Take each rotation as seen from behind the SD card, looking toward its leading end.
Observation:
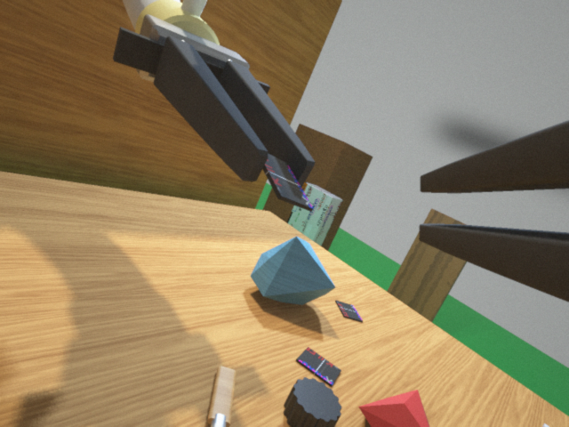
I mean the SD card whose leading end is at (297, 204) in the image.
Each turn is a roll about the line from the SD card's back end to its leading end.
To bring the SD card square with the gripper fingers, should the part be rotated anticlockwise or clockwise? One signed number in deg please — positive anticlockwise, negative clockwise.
-13

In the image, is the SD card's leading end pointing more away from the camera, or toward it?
Toward
